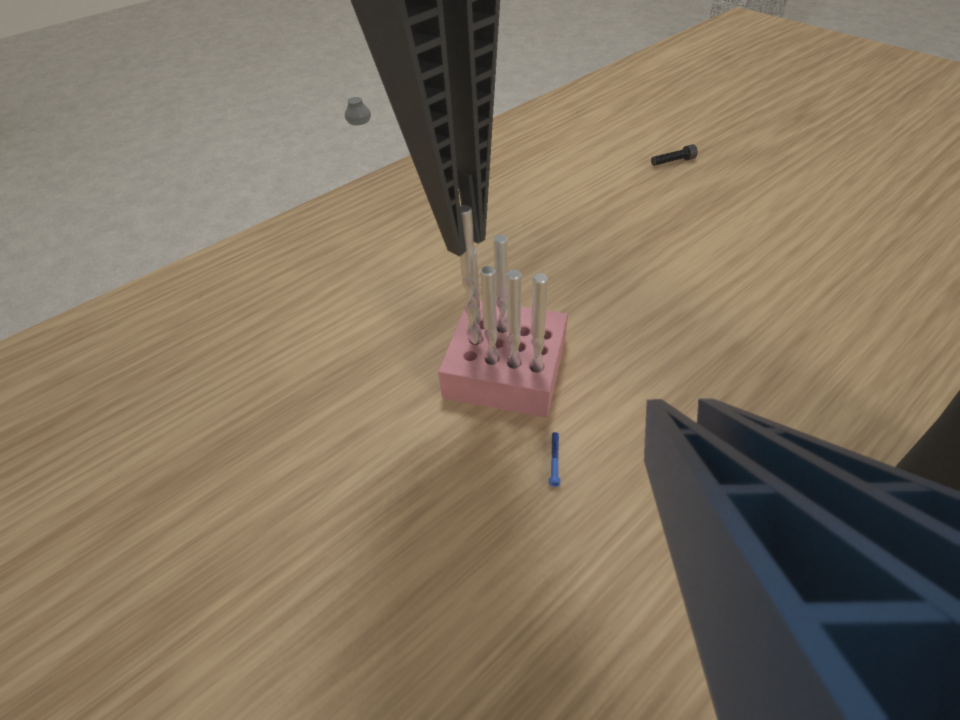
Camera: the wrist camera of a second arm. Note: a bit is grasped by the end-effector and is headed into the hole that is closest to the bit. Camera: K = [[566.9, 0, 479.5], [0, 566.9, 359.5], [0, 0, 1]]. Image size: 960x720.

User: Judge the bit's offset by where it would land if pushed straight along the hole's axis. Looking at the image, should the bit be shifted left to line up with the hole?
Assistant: Yes
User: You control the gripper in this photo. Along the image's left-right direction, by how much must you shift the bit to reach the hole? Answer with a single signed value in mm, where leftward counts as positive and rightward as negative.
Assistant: +2.4 mm
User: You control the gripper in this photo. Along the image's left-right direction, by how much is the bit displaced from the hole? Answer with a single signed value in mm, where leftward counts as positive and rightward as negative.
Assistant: -2.4 mm
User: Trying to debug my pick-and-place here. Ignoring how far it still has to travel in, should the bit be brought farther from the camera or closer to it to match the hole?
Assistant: Closer
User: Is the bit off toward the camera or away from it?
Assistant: away
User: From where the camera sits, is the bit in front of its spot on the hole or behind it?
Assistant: behind
